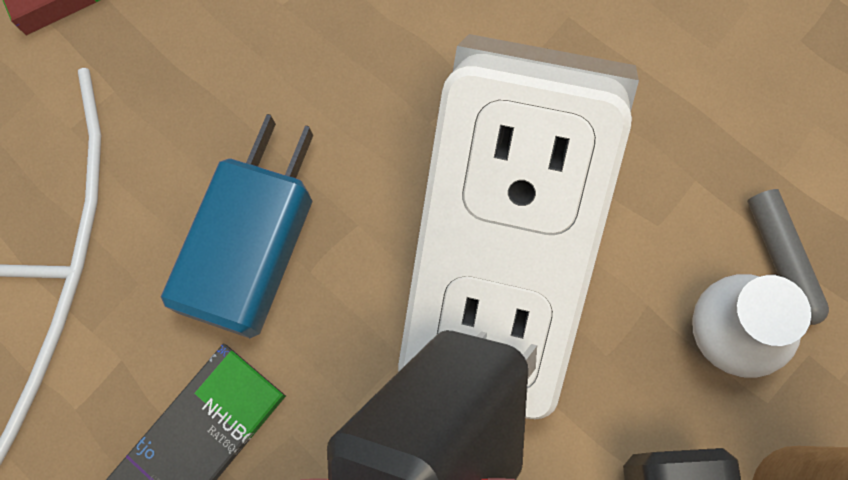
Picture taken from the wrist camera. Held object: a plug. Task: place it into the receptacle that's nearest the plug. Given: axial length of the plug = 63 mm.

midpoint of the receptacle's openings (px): (491, 335)
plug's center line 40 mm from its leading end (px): (432, 462)
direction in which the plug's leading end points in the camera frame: [0.46, -0.34, 0.82]
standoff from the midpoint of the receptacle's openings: 12 mm
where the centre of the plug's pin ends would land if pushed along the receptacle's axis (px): (512, 343)
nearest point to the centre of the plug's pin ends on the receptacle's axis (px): (485, 358)
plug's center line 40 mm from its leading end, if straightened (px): (485, 475)
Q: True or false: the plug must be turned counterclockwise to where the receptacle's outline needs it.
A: False
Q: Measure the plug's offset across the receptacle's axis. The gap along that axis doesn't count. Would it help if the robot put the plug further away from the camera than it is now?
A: No
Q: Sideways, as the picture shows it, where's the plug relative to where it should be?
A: Too far right
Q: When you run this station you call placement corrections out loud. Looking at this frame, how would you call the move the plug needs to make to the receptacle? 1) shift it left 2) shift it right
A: 1
